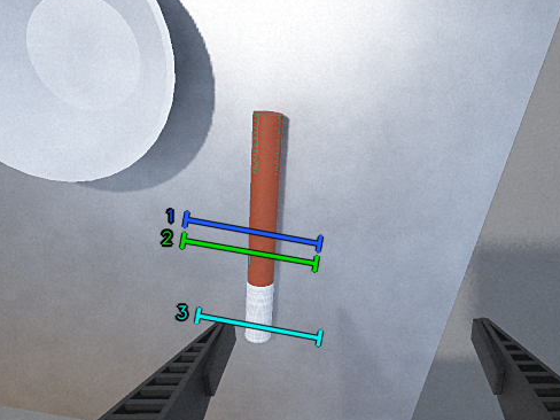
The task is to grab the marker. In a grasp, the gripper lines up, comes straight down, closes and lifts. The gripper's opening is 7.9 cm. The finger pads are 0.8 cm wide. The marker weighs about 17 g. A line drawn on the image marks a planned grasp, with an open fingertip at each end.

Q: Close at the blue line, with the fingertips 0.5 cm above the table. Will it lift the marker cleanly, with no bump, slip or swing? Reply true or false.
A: true
